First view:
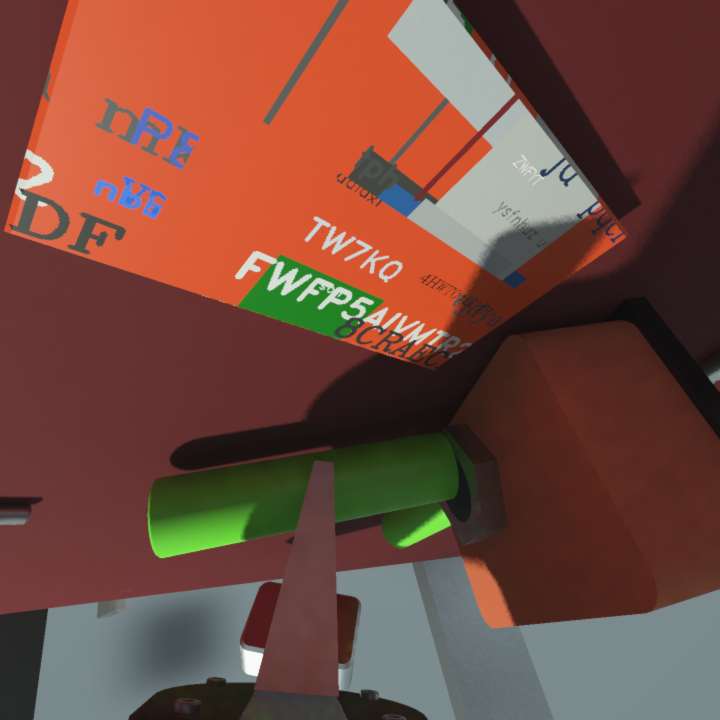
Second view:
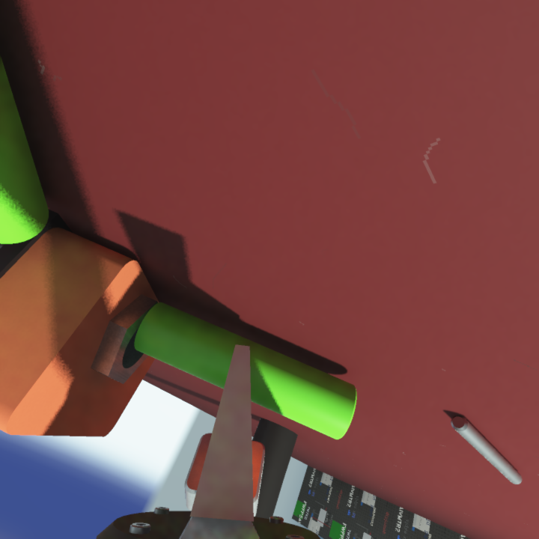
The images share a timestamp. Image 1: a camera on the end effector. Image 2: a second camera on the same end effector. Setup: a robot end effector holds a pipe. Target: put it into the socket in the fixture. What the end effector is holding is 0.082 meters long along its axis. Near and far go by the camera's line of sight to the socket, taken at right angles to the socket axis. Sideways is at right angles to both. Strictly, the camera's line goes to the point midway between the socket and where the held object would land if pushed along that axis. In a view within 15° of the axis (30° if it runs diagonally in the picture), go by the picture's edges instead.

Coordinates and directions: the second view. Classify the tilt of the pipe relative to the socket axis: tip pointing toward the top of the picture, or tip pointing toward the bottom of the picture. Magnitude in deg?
1 deg down
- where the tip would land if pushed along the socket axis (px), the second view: [149, 325]
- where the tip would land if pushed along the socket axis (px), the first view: [444, 464]
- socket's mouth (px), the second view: [140, 342]
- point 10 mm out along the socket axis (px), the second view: [163, 353]
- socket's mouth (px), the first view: [453, 485]
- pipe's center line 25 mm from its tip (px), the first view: [364, 479]

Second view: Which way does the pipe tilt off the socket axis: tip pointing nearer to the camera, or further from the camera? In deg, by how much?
1 deg nearer

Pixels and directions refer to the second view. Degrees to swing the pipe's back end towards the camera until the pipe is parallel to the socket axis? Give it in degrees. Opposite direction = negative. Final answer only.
1

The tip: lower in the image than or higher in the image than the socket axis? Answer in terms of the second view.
higher

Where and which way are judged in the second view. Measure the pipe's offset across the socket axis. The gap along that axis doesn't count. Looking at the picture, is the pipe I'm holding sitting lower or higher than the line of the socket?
higher
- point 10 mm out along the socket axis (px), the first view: [422, 492]
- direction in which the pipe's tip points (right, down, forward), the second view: [-0.92, -0.38, 0.08]
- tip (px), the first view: [443, 465]
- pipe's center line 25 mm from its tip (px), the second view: [208, 351]
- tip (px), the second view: [150, 326]
